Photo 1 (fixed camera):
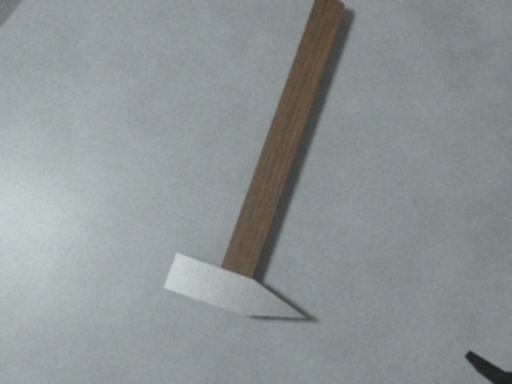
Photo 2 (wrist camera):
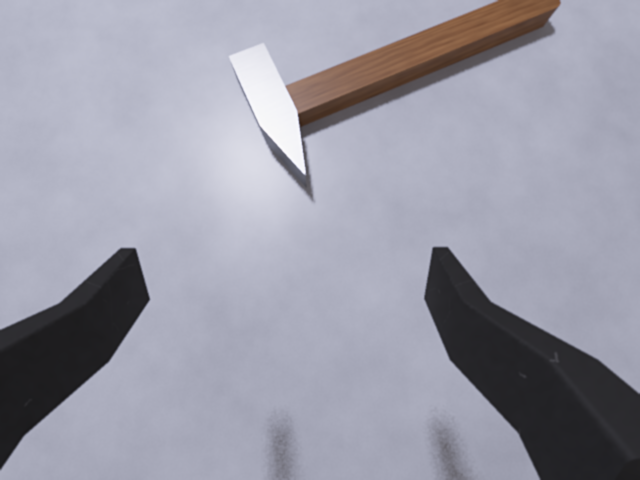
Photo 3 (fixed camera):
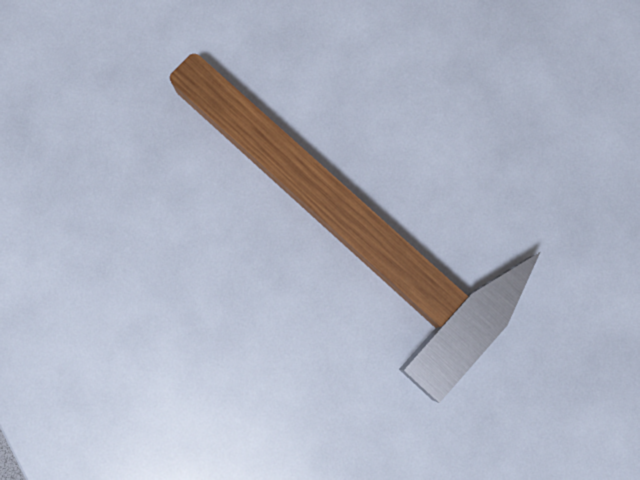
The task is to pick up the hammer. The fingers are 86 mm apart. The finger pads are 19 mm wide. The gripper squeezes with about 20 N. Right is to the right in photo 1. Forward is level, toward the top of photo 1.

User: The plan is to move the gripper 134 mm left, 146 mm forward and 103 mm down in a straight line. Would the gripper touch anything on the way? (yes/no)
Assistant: no
